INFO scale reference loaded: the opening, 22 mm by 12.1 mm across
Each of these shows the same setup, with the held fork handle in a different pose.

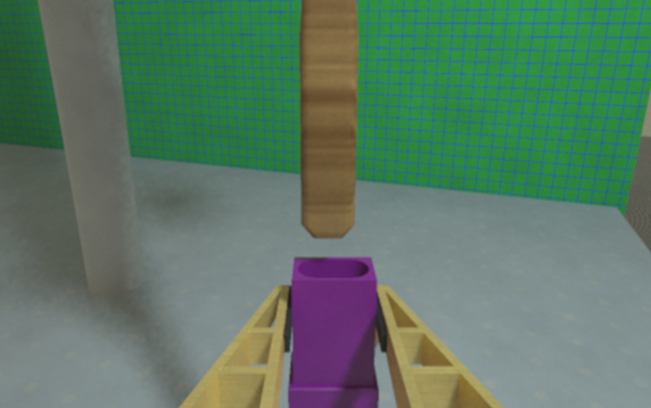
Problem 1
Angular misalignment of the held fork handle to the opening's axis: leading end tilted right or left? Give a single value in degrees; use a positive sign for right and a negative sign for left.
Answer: 0

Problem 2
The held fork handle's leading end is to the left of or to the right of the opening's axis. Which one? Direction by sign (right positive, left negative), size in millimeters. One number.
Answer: -1.8

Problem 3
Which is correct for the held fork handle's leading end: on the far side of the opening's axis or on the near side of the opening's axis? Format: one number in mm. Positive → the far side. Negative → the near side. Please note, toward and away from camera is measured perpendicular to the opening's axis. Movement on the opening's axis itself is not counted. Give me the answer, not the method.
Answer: 0.5

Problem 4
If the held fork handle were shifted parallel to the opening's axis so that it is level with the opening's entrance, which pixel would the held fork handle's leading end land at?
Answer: (327, 267)

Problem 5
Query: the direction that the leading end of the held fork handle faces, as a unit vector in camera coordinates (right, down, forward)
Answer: [0.00, 0.97, 0.24]

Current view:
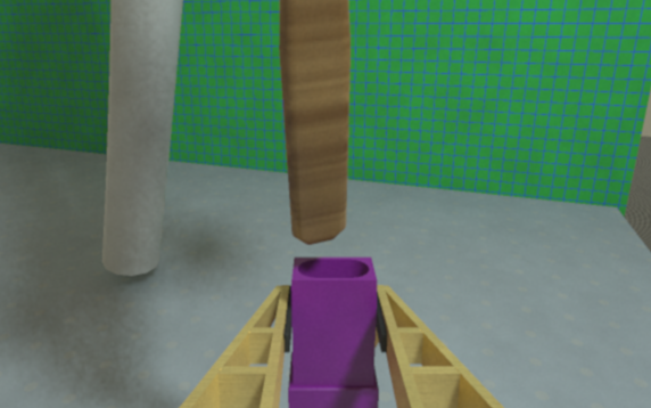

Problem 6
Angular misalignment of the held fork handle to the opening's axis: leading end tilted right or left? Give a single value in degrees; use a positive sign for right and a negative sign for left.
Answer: 1

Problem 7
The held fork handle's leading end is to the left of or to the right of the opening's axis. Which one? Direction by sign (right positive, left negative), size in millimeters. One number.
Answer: -4.3

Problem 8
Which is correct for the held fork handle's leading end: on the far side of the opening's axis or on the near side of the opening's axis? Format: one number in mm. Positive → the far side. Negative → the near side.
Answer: -4.7

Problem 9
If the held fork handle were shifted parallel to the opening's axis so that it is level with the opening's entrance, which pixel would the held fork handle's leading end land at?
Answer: (319, 275)

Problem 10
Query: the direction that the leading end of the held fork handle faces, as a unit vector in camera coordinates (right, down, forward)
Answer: [0.02, 0.82, 0.57]

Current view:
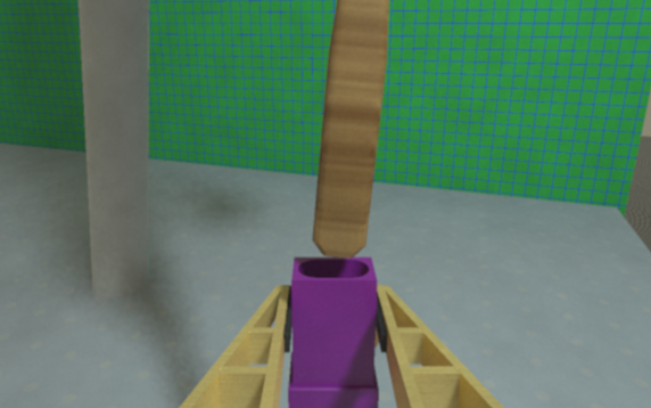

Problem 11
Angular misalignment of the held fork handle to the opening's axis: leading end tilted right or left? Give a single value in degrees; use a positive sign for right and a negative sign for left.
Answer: -5

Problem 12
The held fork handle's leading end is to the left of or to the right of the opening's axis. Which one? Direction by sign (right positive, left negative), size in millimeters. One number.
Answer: 1.3

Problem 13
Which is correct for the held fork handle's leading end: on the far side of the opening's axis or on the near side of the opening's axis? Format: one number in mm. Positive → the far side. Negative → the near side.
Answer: -2.9

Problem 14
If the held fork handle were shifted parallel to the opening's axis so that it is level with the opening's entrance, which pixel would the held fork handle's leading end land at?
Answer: (337, 272)

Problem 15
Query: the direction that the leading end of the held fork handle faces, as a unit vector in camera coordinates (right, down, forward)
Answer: [-0.09, 0.98, 0.19]

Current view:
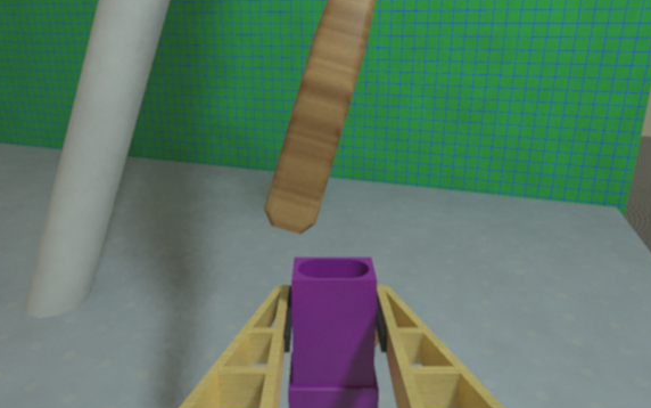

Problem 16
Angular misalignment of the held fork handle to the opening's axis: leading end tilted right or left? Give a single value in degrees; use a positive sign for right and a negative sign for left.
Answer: -16

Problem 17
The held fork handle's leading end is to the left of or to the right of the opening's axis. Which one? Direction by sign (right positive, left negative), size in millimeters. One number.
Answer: -14.4

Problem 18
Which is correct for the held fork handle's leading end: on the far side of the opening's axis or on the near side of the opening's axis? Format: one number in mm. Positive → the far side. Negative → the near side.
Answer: -0.2

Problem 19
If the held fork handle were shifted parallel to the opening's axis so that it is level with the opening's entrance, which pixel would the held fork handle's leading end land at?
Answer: (286, 269)

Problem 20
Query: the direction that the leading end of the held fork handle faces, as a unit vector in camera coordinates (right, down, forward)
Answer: [-0.28, 0.96, 0.00]

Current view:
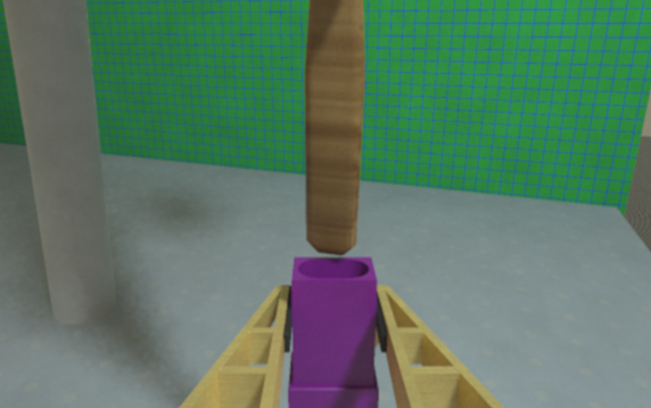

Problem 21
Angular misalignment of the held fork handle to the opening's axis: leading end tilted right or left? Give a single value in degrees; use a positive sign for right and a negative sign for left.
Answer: -1

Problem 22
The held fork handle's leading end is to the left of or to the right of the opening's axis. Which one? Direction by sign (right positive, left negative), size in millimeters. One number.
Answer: -0.9

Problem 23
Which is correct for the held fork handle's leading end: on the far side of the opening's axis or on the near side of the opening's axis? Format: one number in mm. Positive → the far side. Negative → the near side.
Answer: 6.1

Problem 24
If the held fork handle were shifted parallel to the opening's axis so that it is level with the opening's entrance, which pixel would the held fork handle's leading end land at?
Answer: (330, 259)

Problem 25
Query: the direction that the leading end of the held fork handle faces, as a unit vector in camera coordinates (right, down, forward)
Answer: [0.00, 0.90, 0.44]
